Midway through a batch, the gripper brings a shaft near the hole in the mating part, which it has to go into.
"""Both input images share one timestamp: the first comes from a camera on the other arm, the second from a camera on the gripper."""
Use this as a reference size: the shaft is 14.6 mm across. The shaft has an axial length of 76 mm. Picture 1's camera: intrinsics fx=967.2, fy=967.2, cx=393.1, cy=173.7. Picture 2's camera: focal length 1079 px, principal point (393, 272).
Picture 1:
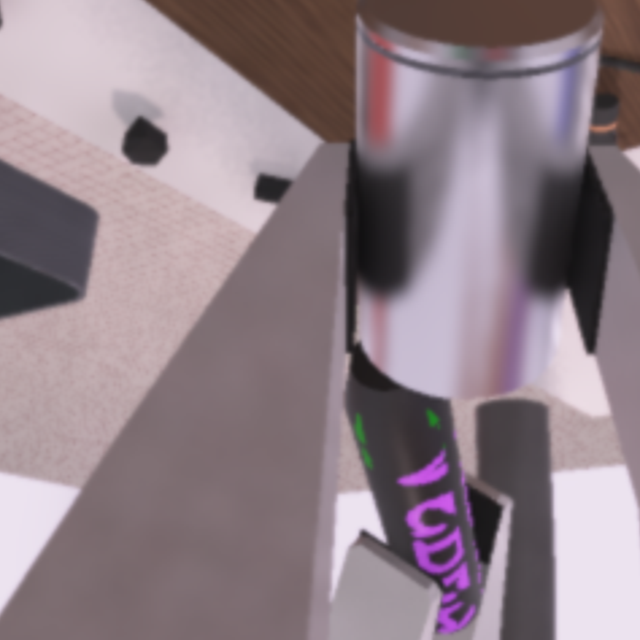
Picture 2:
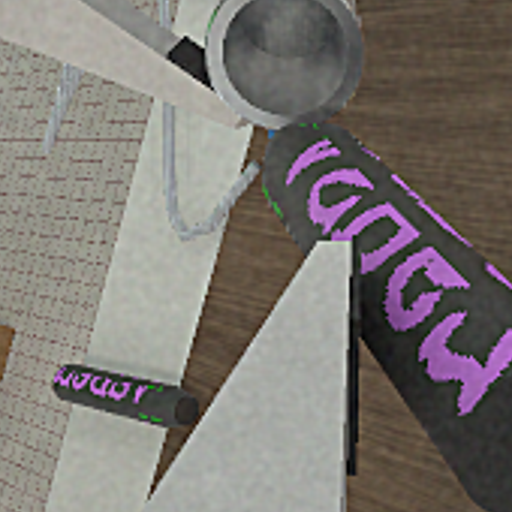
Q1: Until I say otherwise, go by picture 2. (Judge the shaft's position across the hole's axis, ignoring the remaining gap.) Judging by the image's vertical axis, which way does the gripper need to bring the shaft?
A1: Up
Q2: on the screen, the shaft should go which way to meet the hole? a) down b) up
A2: b
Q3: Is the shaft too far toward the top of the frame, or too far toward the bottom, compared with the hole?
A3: Too far toward the bottom
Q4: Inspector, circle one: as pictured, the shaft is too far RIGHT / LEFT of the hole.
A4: Right
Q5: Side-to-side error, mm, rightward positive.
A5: 1.7 mm
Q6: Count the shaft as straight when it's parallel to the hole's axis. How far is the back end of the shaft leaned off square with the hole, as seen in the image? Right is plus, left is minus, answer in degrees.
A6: 15°
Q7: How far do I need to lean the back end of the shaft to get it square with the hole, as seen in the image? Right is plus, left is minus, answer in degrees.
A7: -15°
